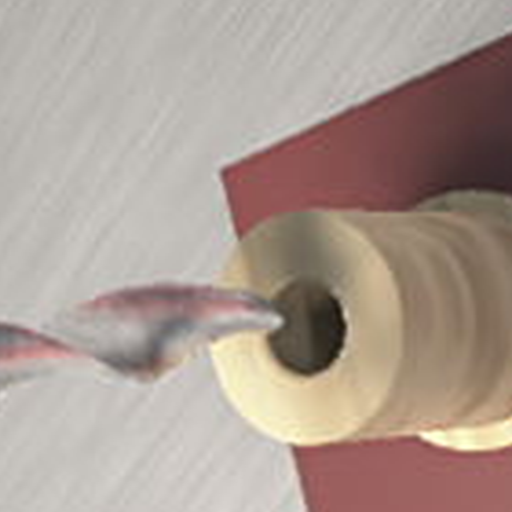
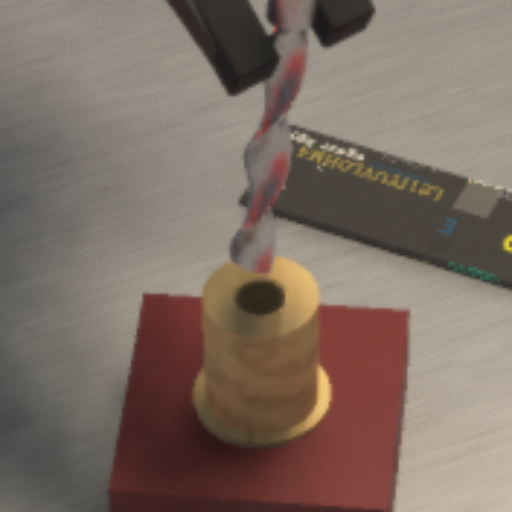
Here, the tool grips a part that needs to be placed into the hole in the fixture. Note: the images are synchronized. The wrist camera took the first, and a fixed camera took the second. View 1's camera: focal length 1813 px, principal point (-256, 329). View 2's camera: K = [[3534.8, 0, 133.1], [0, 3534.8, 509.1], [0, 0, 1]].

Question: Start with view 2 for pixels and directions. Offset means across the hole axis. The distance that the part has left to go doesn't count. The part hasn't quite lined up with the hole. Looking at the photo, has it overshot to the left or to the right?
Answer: It has overshot to the left.
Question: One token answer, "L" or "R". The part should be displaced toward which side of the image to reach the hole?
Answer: R
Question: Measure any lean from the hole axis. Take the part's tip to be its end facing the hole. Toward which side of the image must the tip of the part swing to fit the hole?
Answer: Right
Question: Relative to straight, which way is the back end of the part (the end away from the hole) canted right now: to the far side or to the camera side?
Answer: Far side
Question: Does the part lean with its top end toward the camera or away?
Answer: away
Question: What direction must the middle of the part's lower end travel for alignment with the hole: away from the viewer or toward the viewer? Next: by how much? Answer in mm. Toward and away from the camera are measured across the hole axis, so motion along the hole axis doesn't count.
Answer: Away, 0.8 mm
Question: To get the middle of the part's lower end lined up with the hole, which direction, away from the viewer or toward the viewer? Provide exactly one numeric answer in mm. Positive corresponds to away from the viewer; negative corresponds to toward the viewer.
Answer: 0.8
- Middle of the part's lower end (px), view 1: (246, 312)
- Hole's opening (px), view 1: (301, 327)
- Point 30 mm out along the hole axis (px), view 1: (42, 338)
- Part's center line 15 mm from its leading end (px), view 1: (104, 341)
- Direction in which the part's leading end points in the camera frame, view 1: [0.86, -0.15, 0.49]
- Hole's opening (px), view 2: (260, 295)
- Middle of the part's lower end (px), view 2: (249, 263)
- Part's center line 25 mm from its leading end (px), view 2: (269, 144)
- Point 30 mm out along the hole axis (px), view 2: (258, 163)
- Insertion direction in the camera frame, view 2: [0.04, 0.66, 0.75]
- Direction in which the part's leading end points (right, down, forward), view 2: [-0.10, 0.72, 0.69]
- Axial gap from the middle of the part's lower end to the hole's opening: 8.4 mm
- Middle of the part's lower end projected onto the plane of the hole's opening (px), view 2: (250, 299)
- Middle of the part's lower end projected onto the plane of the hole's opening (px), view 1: (312, 310)
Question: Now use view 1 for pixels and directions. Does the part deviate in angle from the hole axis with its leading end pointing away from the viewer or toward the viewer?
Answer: Toward
